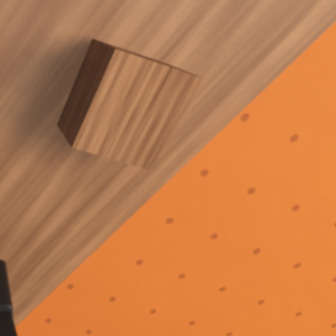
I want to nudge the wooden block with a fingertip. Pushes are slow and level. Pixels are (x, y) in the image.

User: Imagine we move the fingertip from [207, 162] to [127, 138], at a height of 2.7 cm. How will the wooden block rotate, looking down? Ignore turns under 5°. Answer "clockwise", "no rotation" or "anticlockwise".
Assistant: clockwise
